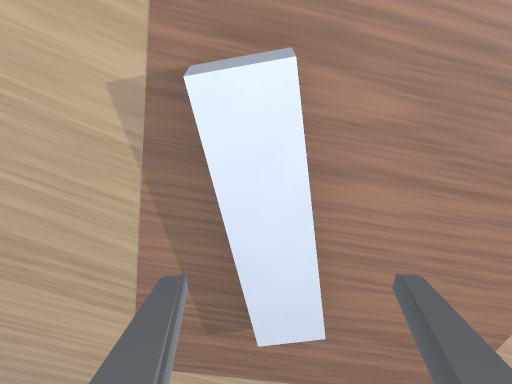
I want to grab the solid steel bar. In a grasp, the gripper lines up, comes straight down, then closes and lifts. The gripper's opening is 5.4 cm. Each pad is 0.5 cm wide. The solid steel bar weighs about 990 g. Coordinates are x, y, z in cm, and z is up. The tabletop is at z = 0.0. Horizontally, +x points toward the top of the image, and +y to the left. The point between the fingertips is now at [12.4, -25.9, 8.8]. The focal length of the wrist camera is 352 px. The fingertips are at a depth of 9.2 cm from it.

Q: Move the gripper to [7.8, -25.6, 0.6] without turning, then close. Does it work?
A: Yes

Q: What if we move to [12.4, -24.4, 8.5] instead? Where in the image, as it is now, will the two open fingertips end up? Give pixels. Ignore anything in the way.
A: [131, 272] and [332, 271]
